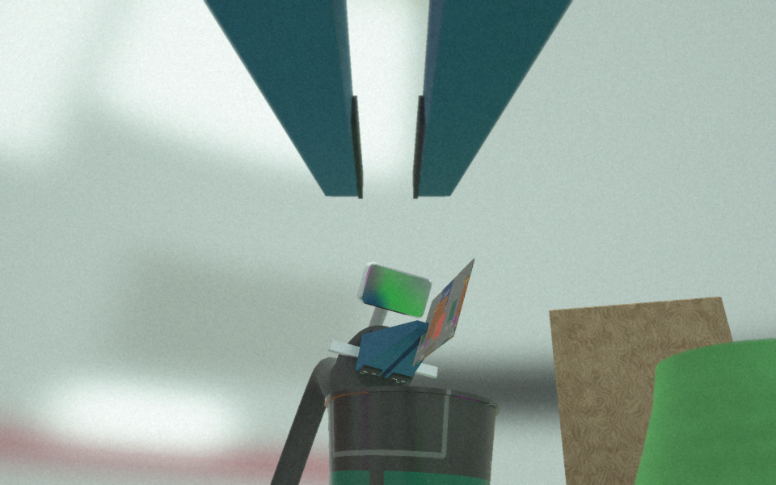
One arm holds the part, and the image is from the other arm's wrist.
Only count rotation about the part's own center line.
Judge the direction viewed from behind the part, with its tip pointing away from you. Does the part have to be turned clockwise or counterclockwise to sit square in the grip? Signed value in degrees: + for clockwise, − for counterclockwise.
8

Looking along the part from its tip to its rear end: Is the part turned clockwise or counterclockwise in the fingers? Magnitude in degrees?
8° clockwise

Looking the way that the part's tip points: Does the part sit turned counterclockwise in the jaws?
yes
